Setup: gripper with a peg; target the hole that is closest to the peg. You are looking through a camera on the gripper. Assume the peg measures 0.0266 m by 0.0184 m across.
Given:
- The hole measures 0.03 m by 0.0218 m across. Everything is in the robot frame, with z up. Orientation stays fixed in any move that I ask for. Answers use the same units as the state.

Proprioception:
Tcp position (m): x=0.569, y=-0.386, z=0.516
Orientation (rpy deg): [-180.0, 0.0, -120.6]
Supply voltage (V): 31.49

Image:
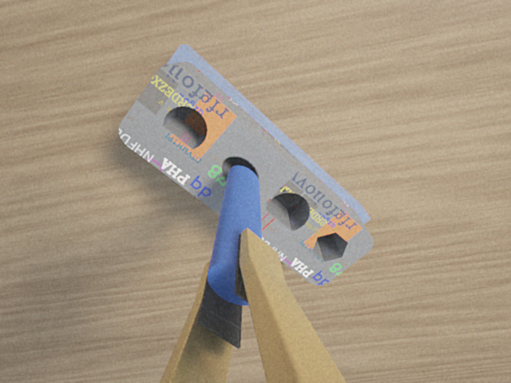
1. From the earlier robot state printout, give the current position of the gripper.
x=0.569, y=-0.386, z=0.516
